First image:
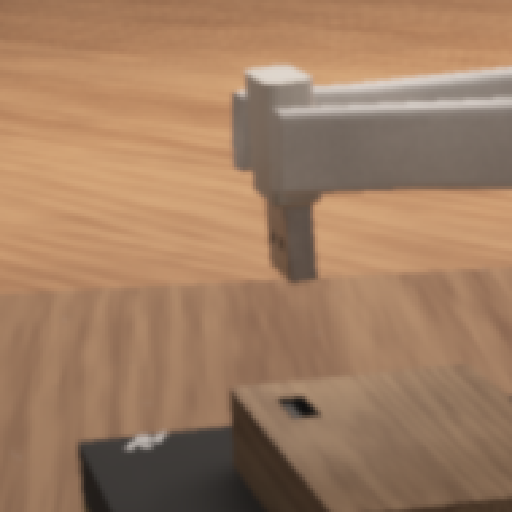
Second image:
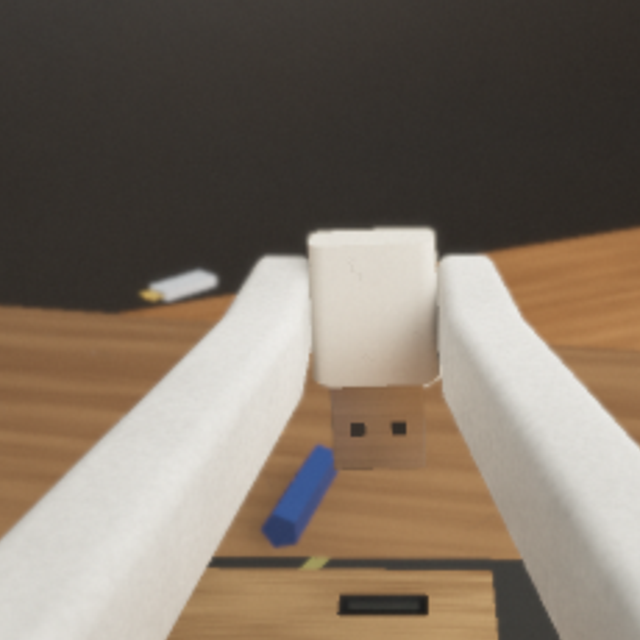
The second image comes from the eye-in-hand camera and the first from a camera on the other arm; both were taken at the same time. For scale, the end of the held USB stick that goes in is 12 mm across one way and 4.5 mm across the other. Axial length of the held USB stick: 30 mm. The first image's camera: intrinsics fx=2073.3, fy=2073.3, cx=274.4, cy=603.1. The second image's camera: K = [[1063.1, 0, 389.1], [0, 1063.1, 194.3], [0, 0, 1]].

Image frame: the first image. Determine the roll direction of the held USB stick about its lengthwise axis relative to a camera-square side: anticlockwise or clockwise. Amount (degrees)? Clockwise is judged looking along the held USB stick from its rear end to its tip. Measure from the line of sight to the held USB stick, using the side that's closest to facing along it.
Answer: 14° anticlockwise
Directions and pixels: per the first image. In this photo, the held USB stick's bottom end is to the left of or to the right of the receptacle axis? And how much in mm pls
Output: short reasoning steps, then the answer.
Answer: Tip at (294, 273), receptacle at (298, 407)
Gap along the axis ≈ 21.6 mm
Pushed straight in, it lands at (299, 407)
Its miss has a component of 0.3 px to the right
Scale that way ≈ 6.27 px/mm
Offset = 0.3 / 6.27 = 0.0 mm
=> 0.0 mm
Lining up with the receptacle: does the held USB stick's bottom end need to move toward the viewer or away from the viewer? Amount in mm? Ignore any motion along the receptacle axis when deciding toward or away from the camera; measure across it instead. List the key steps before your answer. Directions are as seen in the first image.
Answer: The first image: tip at (294, 273), receptacle at (298, 407)
The second image: tip at (380, 462), receptacle at (383, 604)
Let g be the gap along the axis, d the offset away from the first image's camera, and s the offset to the right in the first image
s ≈ 0.1 mm
In the first image it looks 20.8 mm out along the axis: 0.96 g + 0.28 d = 20.8
In the second image it looks 0.0 mm across the axis (right is positive): 0.96 d - 0.28 s = 0.0
Solving: g = 21.7 mm, d = 0.0 mm
=> 0.0 mm
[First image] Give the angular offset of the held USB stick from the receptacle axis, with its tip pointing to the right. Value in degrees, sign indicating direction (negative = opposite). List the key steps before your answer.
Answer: Tip at (294, 273)
30 mm back along its center line: (277, 77)
If it were straight, that would be at (286, 76)
The difference has a component of 8.9 px to the left
At about 6.66 px/mm, that's 8.9 / 6.66 = 1.3 mm
Its rear end leans asin(1.3 / 30) = 2° that way, so its tip points to the right
=> 2
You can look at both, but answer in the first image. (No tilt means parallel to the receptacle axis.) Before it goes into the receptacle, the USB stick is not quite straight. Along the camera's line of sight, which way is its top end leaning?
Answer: Toward the camera
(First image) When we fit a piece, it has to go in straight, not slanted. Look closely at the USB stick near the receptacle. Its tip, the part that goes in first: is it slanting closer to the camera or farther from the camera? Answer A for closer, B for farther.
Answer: B
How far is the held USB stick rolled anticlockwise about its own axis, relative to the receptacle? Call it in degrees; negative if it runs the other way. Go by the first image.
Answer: 2
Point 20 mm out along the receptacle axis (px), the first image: (294, 283)
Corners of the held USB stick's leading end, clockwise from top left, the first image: (270, 266), (297, 262), (318, 279), (290, 284)
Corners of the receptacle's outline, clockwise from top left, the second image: (339, 593), (428, 594), (427, 616), (336, 615)
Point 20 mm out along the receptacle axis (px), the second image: (380, 473)
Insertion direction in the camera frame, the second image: [0.02, 0.97, 0.26]
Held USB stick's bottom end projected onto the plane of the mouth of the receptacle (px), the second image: (383, 605)
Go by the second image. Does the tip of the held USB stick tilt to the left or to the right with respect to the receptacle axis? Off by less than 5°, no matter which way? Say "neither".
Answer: neither
